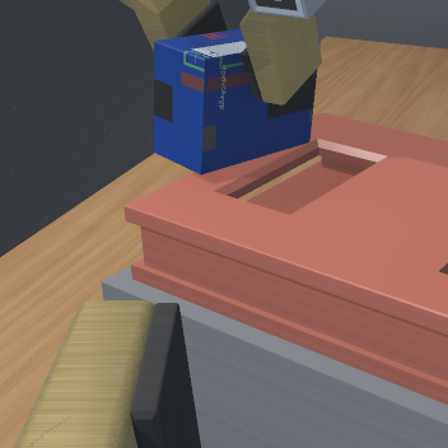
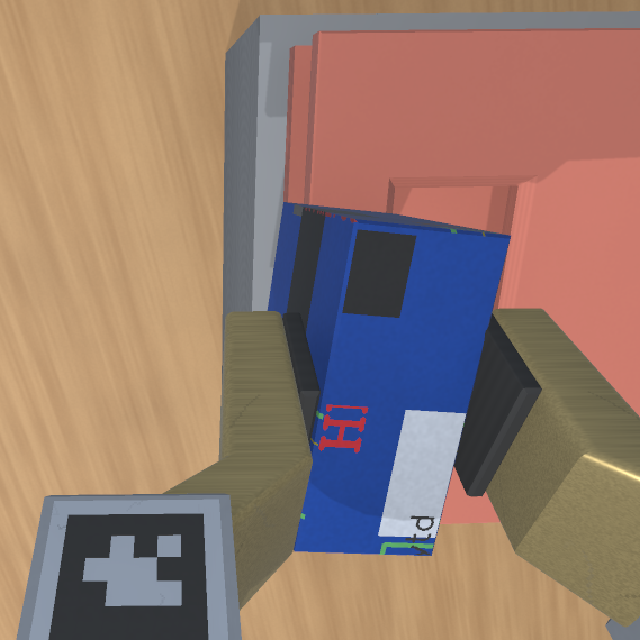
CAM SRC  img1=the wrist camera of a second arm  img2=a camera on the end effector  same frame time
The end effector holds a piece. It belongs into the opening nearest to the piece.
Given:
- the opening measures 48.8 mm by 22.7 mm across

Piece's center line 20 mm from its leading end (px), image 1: [238, 83]
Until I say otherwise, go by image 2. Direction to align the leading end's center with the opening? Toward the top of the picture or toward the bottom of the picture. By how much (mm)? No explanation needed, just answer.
2.1 mm up
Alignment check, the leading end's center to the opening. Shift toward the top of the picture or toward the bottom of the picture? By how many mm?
2.1 mm up
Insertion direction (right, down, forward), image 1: [-0.02, 0.85, 0.53]
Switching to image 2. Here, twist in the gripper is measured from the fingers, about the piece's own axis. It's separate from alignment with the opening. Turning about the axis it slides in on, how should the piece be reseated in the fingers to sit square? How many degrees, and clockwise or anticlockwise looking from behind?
7 degrees anticlockwise
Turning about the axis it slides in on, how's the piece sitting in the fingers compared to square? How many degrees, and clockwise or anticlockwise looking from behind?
7 degrees clockwise
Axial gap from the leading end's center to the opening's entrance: 2.7 mm
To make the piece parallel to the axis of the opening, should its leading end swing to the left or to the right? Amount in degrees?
4° right
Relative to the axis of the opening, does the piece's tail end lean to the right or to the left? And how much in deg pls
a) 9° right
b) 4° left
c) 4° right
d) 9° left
c
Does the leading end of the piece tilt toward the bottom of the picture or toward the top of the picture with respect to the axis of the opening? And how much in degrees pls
3° down
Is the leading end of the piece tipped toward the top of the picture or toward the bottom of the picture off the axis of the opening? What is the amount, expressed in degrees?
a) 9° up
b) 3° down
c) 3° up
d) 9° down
b
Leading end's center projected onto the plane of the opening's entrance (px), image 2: [313, 329]
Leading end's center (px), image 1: [235, 147]
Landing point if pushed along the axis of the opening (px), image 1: [235, 156]
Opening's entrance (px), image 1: [304, 172]
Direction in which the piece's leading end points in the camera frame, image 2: [-0.10, -0.26, 0.96]
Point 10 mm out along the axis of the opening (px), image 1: [305, 140]
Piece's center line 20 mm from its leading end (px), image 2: [359, 370]
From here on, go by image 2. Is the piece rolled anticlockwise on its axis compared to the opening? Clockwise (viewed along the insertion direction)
No
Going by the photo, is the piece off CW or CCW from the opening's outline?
It's off 7° CW.
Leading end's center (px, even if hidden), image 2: [317, 334]
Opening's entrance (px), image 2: [444, 317]
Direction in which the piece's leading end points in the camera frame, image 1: [-0.10, 0.85, 0.52]
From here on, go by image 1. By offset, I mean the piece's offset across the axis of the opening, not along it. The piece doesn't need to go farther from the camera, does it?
No, it doesn't.
